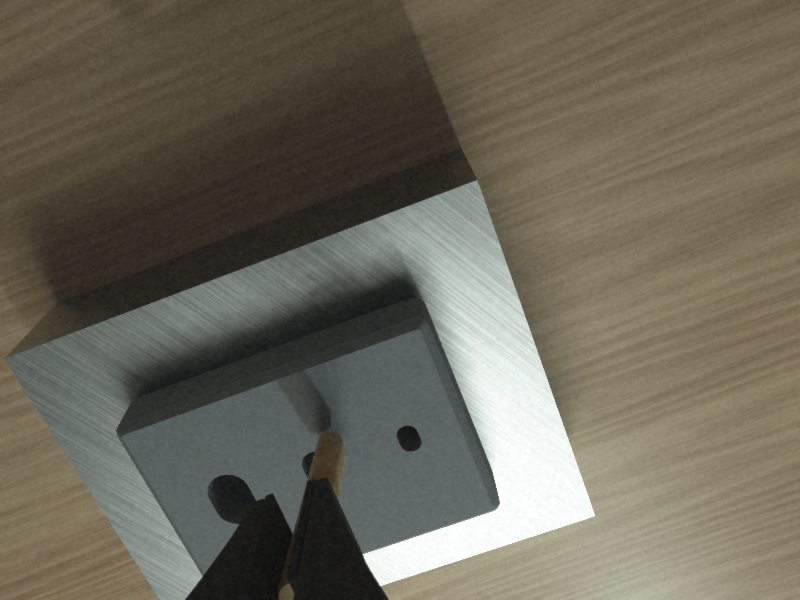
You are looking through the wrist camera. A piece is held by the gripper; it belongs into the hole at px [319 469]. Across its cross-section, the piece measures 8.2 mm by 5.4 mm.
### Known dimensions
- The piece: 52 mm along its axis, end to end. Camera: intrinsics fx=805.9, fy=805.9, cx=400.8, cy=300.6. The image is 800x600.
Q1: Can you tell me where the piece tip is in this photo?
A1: (331, 449)

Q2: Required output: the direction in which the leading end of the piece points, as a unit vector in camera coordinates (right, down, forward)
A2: [0.01, -0.26, 0.97]

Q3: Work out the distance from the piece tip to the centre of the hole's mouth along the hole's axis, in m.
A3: 0.0033 m

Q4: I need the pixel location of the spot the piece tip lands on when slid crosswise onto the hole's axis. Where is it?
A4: (318, 478)

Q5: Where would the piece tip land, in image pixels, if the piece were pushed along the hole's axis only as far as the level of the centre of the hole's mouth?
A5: (332, 440)

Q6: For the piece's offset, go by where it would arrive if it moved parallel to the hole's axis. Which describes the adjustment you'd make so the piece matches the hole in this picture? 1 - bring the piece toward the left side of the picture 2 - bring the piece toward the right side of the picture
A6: 1

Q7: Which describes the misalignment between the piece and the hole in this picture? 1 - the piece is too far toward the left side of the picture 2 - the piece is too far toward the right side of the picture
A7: 2

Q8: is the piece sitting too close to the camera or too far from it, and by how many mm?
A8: too close to the camera, 7.4 mm

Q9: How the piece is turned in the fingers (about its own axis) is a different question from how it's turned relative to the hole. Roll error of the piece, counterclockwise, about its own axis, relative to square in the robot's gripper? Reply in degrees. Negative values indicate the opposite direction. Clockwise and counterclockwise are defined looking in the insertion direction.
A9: -14

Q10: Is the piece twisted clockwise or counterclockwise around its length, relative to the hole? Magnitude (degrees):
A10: clockwise, 14°

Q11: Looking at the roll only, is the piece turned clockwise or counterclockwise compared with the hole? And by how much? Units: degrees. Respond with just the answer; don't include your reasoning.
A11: clockwise, 14°

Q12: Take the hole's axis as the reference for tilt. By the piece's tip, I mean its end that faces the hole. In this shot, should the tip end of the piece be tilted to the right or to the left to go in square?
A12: It should be tilted to the left.

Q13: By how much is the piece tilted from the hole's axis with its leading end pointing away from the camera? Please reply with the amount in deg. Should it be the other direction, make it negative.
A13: 7
